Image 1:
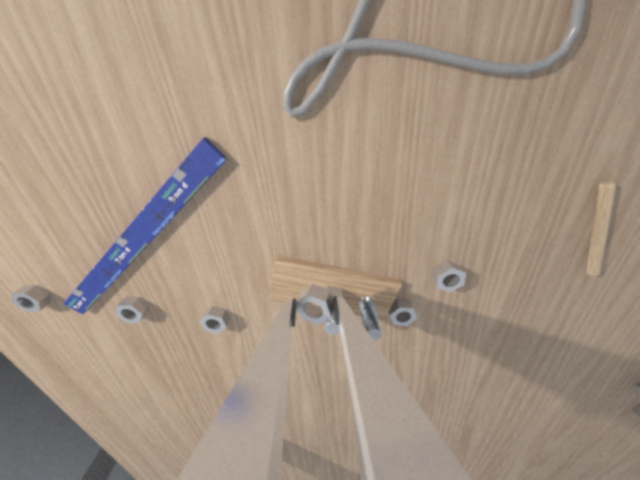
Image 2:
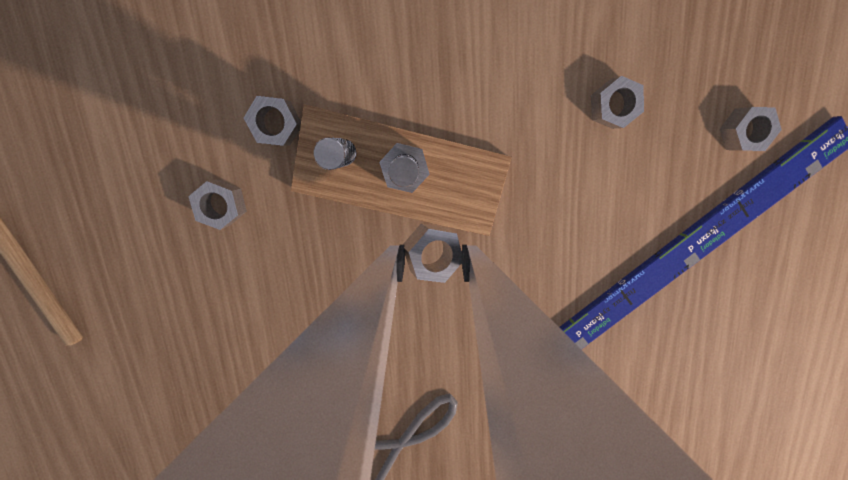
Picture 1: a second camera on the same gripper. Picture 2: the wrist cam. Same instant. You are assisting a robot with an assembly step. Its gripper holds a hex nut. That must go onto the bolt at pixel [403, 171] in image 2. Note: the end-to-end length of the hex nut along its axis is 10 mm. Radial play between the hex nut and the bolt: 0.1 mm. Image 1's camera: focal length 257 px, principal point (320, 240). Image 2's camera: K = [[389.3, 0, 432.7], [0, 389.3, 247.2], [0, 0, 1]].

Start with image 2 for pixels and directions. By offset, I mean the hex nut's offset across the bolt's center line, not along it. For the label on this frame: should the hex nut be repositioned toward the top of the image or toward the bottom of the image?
Top
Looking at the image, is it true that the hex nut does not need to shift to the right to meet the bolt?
Yes
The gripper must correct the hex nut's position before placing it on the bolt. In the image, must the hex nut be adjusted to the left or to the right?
To the left
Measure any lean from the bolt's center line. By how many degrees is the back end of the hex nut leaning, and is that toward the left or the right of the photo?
15.5°, toward the right.
